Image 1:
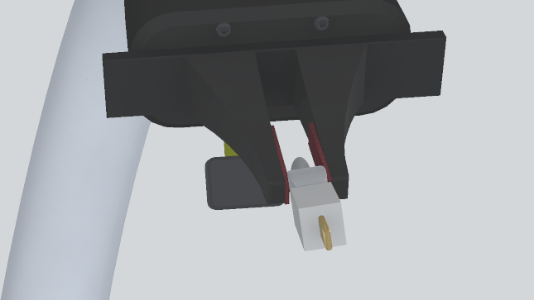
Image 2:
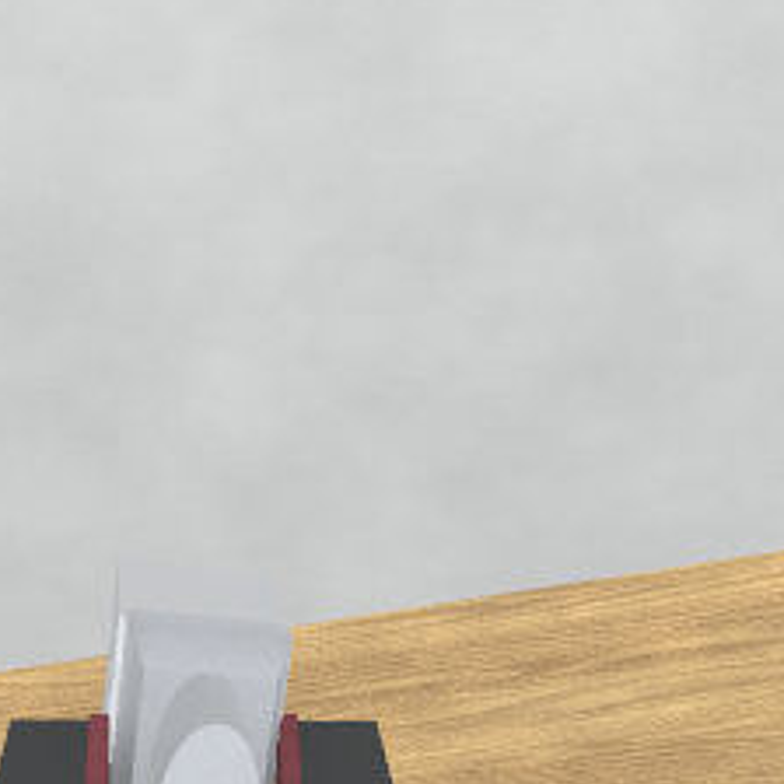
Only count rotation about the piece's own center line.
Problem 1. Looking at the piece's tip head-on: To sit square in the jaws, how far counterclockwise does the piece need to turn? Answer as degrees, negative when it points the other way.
-6

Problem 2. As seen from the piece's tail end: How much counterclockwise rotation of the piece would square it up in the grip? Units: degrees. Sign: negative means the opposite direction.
6

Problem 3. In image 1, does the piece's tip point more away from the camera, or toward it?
Toward
